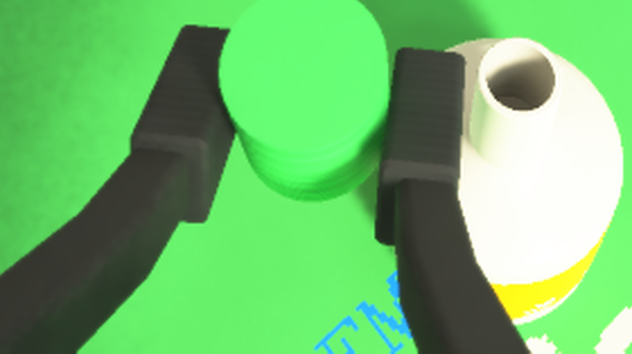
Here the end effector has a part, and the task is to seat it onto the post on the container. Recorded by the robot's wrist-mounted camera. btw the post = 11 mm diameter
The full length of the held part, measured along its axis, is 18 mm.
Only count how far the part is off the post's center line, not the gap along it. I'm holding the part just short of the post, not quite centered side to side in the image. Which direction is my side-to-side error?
Leftward.
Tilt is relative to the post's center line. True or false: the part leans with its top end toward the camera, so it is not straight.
True
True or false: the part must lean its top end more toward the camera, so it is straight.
False
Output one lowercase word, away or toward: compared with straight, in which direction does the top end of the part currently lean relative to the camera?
toward
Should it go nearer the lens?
No
